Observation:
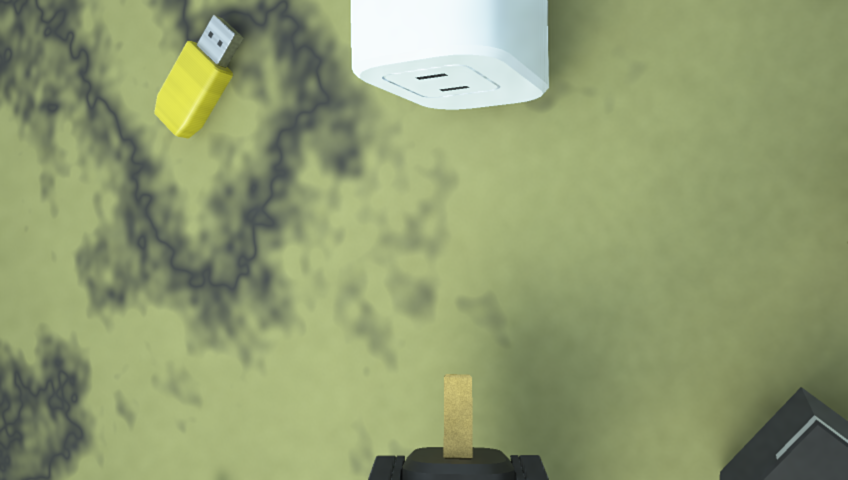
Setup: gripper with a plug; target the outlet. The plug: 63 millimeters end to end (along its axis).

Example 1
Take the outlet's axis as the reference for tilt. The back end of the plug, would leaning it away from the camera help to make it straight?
Yes
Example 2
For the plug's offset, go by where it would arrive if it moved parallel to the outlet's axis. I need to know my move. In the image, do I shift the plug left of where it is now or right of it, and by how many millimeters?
Left of it, 2 mm
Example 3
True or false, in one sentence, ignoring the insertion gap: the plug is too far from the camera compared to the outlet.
True, it is too far from the camera.
